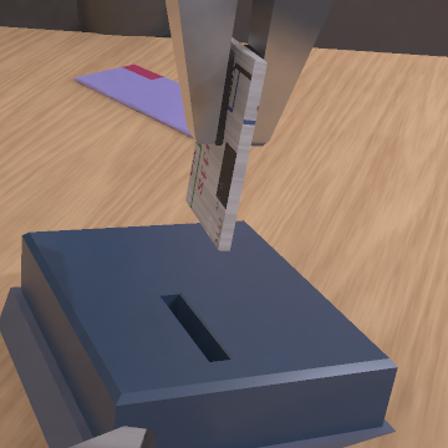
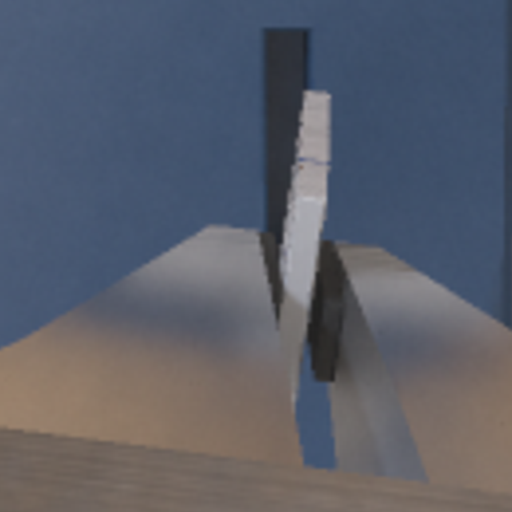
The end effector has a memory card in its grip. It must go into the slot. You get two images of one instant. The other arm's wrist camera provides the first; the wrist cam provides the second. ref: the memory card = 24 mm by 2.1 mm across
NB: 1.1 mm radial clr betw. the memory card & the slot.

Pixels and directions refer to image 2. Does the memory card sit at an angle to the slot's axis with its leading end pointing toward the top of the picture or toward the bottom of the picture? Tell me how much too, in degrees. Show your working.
Leading end at [297, 224]
30 mm back along its center line: [287, 351]
If it were straight, that would be at [317, 342]
The difference has a component of 8.7 px toward the bottom of the picture
At about 13.48 px/mm, that's 8.7 / 13.48 = 0.6 mm
Its tail end leans asin(0.6 / 30) = 1° that way, so its leading end points toward the top of the picture
Answer: Up, 1 deg
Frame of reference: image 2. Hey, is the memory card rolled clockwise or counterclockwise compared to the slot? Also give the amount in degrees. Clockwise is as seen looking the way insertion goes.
Clockwise, 9 deg
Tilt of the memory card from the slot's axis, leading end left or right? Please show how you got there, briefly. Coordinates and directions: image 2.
Leading end at [297, 224]
30 mm back along its center line: [287, 351]
If it were straight, that would be at [317, 342]
The difference has a component of 29.4 px left
At about 14.1 px/mm, that's 29.4 / 14.1 = 2.1 mm
Its tail end leans asin(2.1 / 30) = 4° that way, so its leading end points right
Answer: Right
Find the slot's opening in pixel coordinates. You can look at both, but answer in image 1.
[193, 324]
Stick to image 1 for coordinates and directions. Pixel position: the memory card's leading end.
[206, 225]
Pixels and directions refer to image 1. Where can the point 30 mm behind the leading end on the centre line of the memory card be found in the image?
[237, 57]
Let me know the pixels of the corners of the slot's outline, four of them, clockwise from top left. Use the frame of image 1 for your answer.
[160, 294], [179, 292], [231, 358], [210, 360]
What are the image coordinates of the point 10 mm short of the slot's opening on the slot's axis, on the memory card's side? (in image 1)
[199, 278]
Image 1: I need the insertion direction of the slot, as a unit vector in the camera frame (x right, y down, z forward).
[-0.12, 0.86, 0.49]
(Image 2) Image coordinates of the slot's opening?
[288, 163]
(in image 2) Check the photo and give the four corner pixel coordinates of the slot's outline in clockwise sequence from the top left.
[265, 32], [309, 31], [311, 292], [267, 292]
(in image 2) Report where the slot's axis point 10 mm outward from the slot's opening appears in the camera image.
[293, 190]
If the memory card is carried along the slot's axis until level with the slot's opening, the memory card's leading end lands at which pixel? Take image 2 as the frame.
[287, 166]
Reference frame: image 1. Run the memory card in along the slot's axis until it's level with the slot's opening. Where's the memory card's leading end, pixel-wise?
[193, 323]
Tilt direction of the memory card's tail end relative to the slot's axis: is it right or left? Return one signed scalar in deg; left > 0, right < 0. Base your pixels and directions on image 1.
-3
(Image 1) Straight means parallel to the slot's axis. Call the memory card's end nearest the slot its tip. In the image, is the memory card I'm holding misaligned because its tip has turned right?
No
